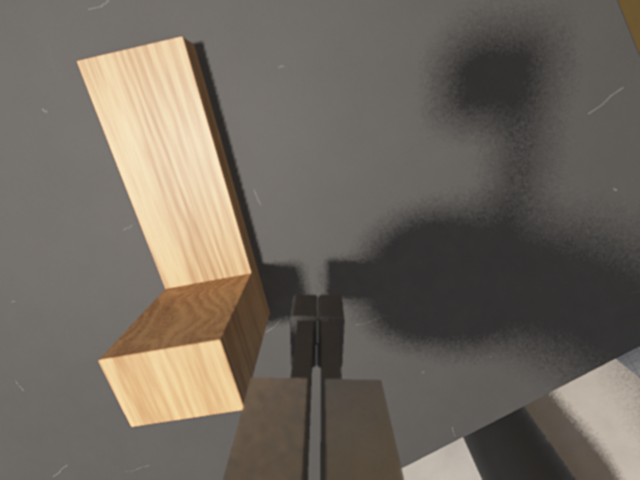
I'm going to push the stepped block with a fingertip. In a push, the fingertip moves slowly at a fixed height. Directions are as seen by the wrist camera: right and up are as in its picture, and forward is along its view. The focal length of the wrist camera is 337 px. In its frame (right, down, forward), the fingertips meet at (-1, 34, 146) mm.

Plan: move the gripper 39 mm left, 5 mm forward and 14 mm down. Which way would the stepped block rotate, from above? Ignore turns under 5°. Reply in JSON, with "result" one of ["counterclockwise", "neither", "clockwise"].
{"result": "clockwise"}

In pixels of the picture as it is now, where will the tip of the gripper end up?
(229, 347)

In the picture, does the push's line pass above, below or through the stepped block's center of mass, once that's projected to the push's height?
Below it

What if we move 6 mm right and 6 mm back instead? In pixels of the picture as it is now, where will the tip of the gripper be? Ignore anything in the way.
(331, 321)

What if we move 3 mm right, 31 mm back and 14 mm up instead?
(326, 297)
